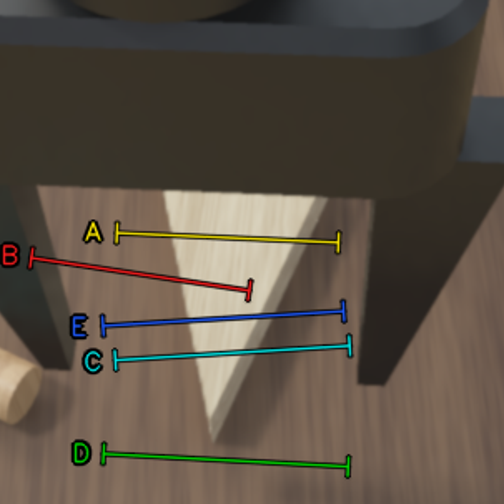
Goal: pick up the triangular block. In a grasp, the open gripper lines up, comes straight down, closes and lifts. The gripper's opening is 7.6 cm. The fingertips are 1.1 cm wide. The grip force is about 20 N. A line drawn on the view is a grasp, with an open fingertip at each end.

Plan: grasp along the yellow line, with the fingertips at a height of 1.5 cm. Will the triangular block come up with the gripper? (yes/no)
yes
